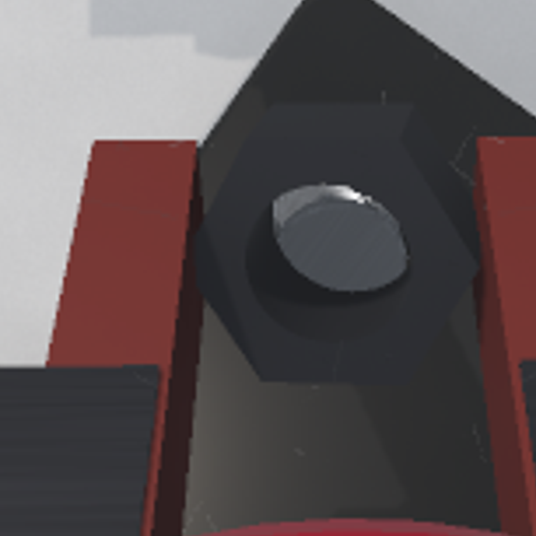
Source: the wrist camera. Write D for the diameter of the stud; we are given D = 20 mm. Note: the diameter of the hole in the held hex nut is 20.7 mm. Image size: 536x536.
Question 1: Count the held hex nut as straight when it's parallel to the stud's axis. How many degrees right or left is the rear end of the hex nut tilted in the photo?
11° left.
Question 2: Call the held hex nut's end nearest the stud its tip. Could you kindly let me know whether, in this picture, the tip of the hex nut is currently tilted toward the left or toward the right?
The tip is tilted toward the right.
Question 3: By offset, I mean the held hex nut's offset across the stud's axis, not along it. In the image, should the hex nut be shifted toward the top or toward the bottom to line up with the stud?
Toward the bottom
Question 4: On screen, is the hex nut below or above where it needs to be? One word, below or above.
above
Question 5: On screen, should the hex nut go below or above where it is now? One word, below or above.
below
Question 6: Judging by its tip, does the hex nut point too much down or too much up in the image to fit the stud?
up
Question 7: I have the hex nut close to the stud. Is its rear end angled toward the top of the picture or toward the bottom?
Bottom
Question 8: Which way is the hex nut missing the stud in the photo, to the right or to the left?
It's missing it to the right.
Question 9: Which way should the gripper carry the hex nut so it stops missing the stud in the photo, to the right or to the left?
It should carry it to the left.
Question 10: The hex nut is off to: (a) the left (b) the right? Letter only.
b
